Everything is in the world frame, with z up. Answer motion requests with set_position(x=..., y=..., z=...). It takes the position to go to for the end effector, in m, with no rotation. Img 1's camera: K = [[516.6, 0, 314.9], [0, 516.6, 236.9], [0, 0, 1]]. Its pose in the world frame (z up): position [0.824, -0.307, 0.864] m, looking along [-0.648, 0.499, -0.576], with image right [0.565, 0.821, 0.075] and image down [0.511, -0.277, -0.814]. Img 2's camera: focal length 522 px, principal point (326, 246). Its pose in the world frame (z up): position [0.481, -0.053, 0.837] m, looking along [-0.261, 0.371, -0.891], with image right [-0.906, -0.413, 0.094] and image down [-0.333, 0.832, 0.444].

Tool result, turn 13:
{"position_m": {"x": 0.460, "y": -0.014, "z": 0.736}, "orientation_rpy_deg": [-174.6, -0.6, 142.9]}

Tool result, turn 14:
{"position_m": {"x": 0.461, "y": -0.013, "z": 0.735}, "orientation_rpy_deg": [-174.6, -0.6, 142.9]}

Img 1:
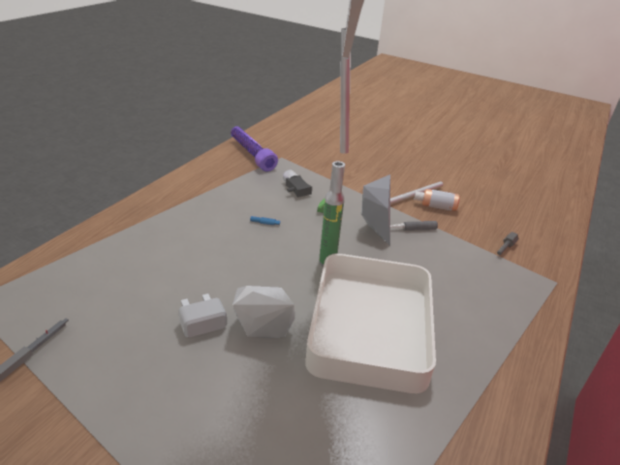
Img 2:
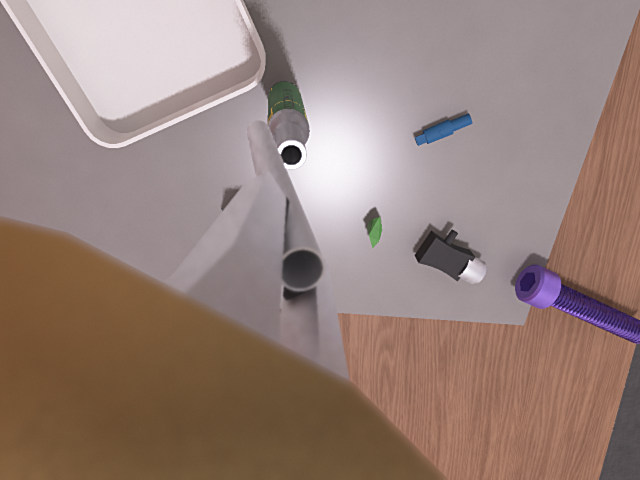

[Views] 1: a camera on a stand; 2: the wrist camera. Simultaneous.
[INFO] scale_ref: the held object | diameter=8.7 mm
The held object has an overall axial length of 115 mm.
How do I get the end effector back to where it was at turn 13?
set_position(x=0.460, y=-0.014, z=0.736)
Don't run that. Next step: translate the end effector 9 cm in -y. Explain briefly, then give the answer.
Now at {"x": 0.461, "y": -0.013, "z": 0.735}
Move by {"x": 0.000, "y": -0.090, "z": 0.000}
x: 0.461 + 0.000 = 0.461
y: -0.013 - 0.090 = -0.103
z: 0.735 + 0.000 = 0.735
Final answer: set_position(x=0.461, y=-0.103, z=0.735)
